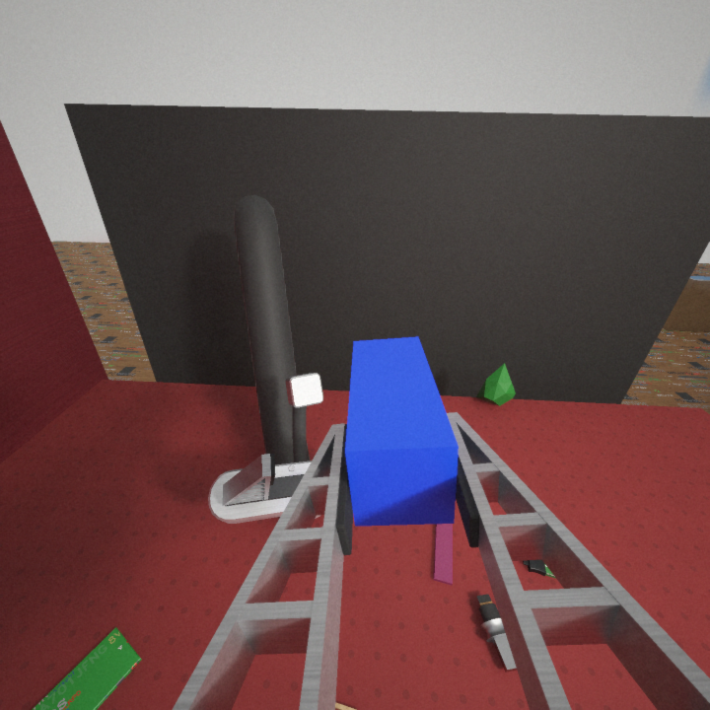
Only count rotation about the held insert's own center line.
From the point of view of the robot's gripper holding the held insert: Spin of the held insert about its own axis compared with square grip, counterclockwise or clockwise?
clockwise
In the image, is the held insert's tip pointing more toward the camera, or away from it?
away
